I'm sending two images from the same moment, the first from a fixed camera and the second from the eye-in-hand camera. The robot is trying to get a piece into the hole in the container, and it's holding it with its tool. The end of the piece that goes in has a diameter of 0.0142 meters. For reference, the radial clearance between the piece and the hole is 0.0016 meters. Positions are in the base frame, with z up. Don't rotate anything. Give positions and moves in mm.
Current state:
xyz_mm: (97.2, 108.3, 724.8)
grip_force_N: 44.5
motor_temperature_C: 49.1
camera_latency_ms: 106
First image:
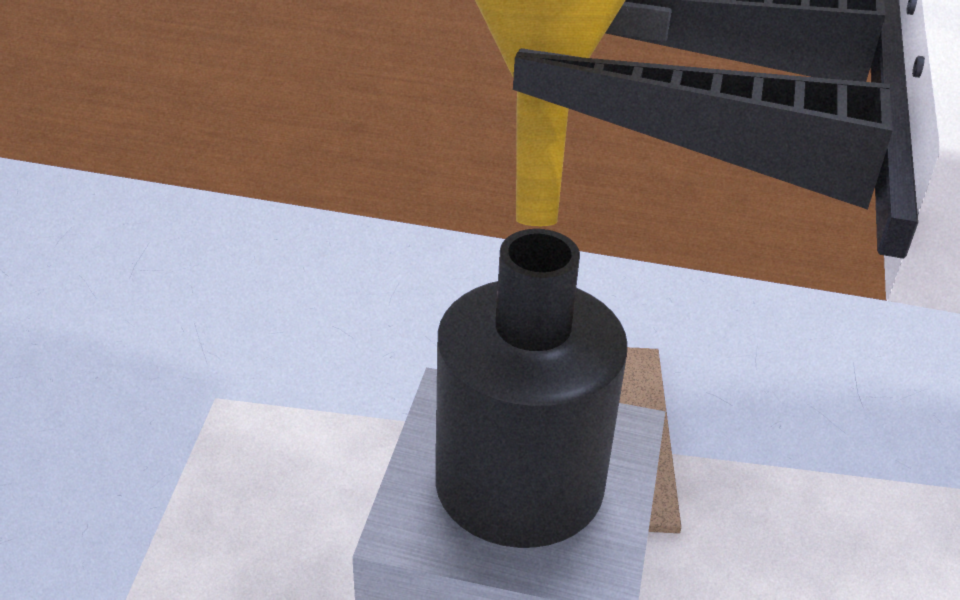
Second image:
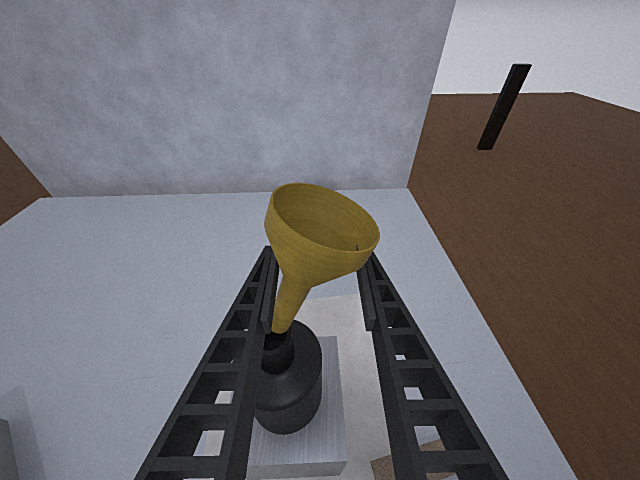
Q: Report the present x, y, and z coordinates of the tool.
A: (97.2, 108.3, 724.8)

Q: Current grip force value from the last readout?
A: 44.5 N
